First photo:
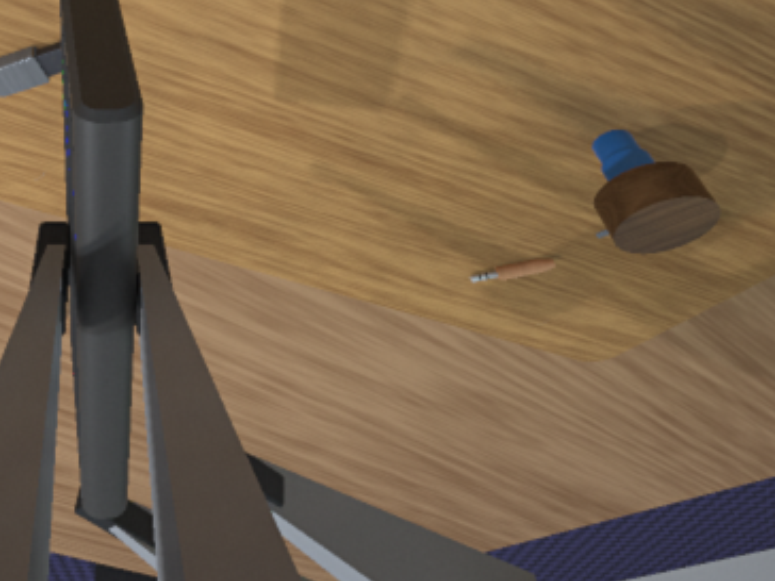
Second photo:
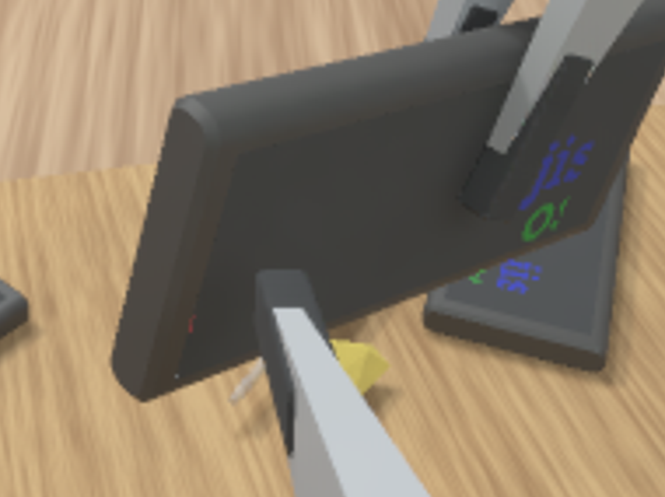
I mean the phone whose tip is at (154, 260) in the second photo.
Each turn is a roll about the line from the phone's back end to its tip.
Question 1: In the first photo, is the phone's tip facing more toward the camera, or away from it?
Away
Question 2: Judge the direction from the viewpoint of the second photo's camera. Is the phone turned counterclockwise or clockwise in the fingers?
Clockwise
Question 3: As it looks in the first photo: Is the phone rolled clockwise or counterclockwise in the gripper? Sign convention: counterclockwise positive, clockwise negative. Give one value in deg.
+4.8
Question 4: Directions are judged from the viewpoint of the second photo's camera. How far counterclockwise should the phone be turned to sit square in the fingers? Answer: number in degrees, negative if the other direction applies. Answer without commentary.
+4.8
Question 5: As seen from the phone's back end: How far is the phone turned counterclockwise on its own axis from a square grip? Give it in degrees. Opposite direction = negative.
+4.8
